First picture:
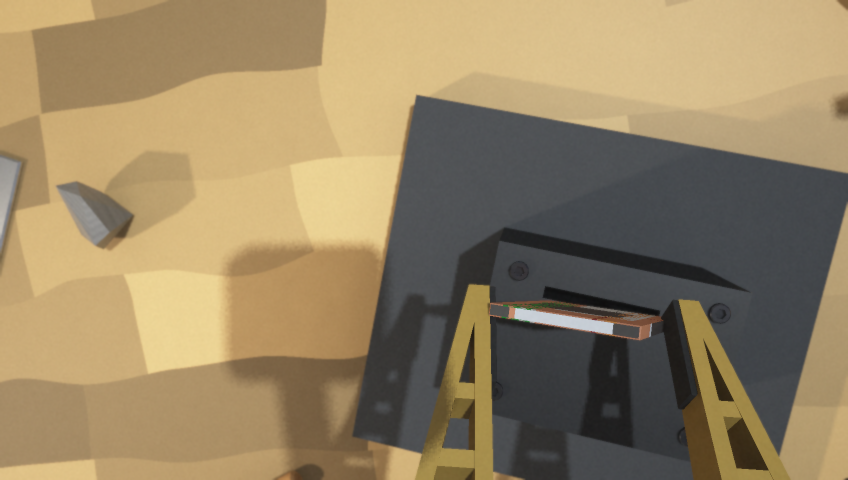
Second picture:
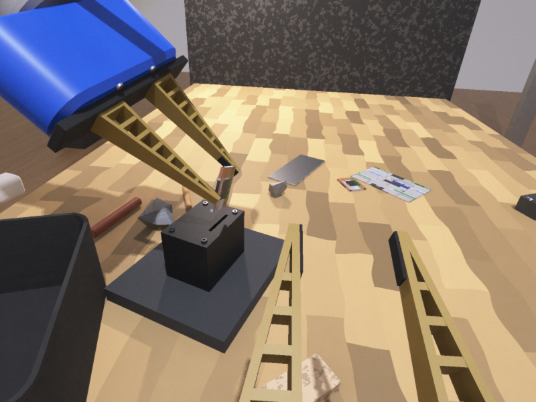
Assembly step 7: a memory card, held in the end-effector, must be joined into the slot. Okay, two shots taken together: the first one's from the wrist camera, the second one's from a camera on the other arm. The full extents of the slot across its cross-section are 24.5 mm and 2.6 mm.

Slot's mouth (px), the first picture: (600, 304)
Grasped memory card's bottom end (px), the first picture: (607, 314)
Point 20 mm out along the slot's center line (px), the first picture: (613, 324)
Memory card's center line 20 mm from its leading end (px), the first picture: (581, 317)
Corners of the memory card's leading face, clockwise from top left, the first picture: (549, 300), (672, 318), (671, 329), (548, 310)
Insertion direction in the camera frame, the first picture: [0.14, -0.09, 0.99]
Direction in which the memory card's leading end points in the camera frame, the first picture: [0.47, 0.07, 0.88]
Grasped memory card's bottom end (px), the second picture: (218, 209)
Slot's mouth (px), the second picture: (218, 222)
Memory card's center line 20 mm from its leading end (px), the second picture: (224, 182)
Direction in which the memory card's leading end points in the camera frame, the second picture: [-0.26, 0.94, 0.21]
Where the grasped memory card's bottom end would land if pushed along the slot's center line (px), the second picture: (218, 222)
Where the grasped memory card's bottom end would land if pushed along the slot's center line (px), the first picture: (600, 303)
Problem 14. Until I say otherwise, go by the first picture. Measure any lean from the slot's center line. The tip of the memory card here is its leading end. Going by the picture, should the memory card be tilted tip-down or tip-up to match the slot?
tip-up
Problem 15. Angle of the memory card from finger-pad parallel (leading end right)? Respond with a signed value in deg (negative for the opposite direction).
29.0
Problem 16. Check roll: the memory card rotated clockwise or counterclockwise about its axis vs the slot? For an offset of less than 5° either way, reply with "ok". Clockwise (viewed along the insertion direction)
Counterclockwise
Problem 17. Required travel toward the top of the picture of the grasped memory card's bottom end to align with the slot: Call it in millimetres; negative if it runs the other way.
0
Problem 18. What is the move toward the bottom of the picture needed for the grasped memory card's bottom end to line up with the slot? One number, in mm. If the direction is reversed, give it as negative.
0
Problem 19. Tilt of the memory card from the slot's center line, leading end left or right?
Right
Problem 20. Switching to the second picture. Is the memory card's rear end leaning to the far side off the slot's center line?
Yes
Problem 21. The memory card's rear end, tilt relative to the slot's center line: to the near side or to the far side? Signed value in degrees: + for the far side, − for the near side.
15.5
